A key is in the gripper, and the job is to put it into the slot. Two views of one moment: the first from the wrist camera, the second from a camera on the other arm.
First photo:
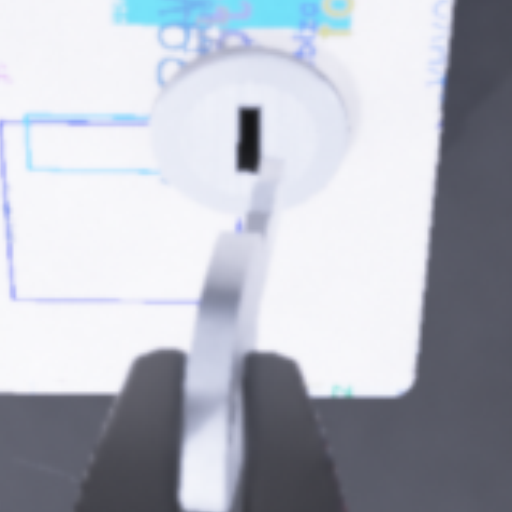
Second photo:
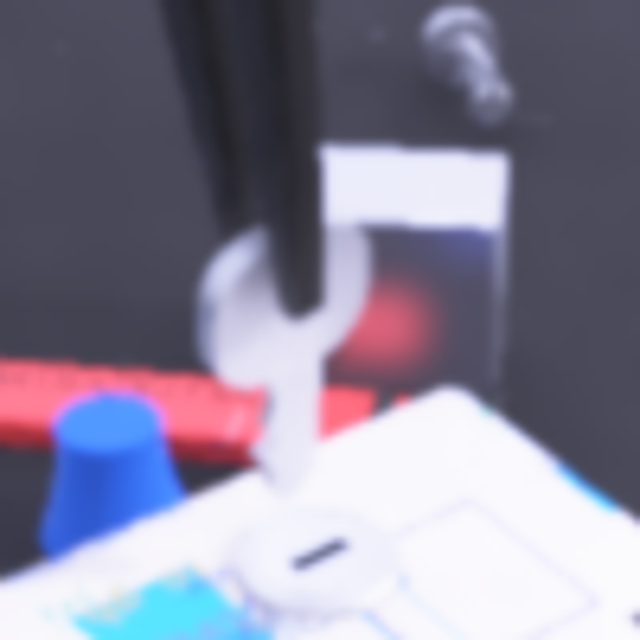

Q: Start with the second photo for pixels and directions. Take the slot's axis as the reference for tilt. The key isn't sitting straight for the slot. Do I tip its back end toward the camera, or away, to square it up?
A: Away
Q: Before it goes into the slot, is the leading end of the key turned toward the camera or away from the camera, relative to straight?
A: away
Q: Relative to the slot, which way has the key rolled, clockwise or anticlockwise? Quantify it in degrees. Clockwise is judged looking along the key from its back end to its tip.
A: Clockwise, 1 degree
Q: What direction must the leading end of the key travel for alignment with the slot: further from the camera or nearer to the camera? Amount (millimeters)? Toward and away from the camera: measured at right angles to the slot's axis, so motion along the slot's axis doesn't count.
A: Further, 0.2 mm
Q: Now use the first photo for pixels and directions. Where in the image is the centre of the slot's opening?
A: x=249, y=140
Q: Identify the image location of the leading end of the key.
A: x=275, y=168
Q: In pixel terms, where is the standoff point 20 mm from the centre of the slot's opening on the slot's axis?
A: x=247, y=263
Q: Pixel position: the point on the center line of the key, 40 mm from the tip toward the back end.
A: x=210, y=424
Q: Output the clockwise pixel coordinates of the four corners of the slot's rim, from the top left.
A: x=236, y=105, x=263, y=105, x=261, y=174, x=235, y=173
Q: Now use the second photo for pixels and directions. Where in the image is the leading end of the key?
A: x=283, y=492
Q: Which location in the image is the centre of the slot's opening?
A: x=319, y=555
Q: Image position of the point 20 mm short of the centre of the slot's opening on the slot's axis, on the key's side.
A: x=321, y=426
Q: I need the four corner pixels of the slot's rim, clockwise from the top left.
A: x=283, y=562, x=340, y=536, x=353, y=547, x=297, y=574
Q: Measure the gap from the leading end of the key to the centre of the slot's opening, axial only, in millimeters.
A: 9.9 mm
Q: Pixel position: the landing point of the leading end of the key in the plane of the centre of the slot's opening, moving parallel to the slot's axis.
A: x=282, y=555
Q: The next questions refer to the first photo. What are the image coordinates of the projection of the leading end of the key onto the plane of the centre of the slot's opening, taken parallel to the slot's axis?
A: x=274, y=111
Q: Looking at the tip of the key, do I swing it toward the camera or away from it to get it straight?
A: Toward
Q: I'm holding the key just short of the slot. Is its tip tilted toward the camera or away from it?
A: Away from the camera.
